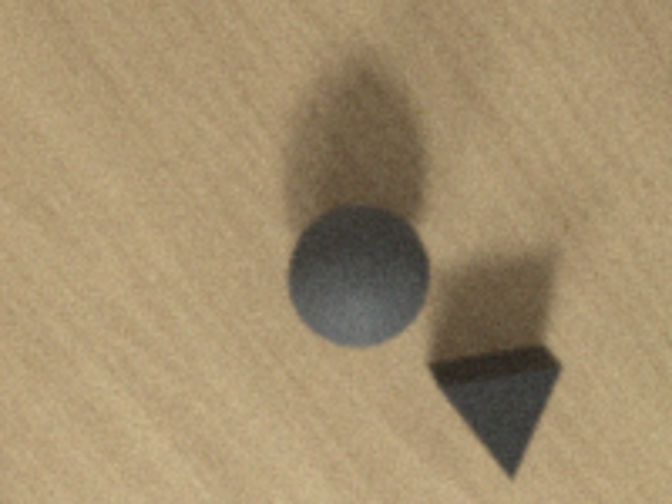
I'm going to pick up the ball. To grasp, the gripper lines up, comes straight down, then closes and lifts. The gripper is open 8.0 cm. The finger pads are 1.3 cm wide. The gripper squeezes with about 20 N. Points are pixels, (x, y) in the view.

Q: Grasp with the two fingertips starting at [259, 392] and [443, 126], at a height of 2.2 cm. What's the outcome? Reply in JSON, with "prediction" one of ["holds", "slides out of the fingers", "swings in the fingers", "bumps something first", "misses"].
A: {"prediction": "holds"}
